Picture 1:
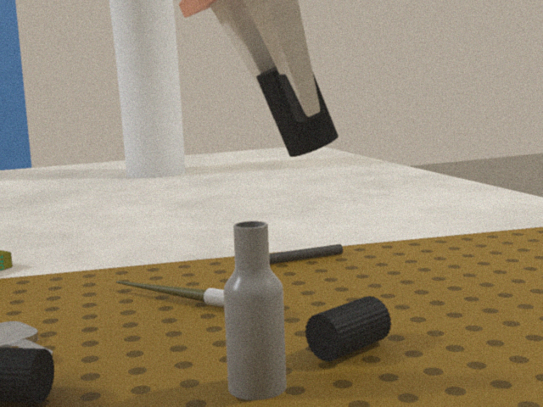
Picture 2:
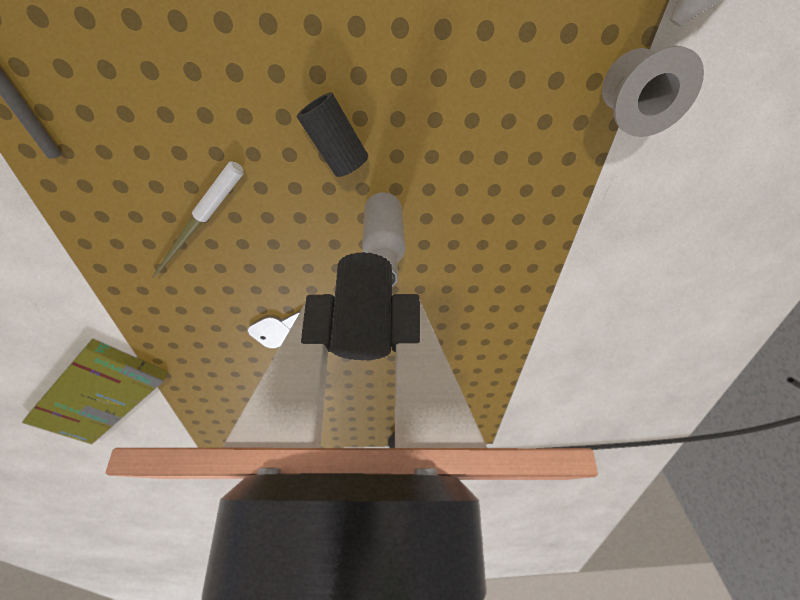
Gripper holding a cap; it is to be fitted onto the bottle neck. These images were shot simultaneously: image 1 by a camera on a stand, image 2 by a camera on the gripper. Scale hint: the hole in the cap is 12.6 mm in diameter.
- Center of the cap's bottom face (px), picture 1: (313, 145)
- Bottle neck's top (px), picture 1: (250, 224)
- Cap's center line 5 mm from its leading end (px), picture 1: (308, 131)
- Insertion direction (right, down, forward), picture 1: [0.03, 0.98, 0.20]
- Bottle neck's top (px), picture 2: (384, 278)
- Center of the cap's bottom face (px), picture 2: (365, 267)
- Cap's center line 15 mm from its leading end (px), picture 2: (362, 310)
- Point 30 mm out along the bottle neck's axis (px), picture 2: (385, 334)
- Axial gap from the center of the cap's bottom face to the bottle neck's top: 22.7 mm
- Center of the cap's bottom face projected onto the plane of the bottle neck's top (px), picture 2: (366, 228)
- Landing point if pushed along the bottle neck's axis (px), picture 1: (315, 214)
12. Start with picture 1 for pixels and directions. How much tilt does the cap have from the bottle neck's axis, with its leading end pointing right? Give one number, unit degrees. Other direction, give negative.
21
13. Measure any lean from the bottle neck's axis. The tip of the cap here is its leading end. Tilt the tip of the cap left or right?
Left
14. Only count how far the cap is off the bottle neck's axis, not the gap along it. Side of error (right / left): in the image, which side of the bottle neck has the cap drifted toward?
Right
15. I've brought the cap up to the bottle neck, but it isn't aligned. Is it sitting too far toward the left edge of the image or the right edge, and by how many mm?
The right edge, 21.0 mm
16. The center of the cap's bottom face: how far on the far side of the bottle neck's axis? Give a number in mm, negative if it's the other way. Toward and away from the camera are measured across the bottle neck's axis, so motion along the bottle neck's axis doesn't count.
11.9
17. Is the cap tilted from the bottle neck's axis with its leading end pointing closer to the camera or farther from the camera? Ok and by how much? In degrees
3 degrees farther
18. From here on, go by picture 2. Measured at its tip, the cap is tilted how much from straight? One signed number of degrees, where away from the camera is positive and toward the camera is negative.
-21°
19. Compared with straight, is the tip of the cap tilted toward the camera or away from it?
The tip is tilted 21° toward the camera.
